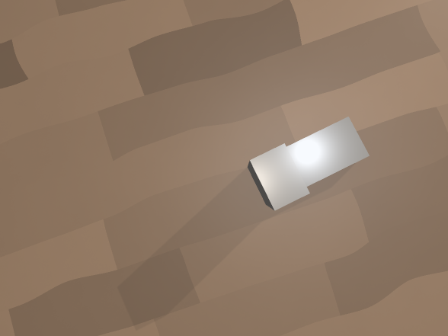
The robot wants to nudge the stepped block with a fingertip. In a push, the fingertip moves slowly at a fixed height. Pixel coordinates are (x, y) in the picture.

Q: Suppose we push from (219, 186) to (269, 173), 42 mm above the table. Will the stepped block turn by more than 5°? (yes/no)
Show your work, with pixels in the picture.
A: In the picture, it goes mostly right.
The center of mass is at (294, 167). Projected to the push's height, it's at (301, 165).
The push's line passes through the center of mass.
Pushing right, through the center of mass, slides it with almost no turn.
Answer: no
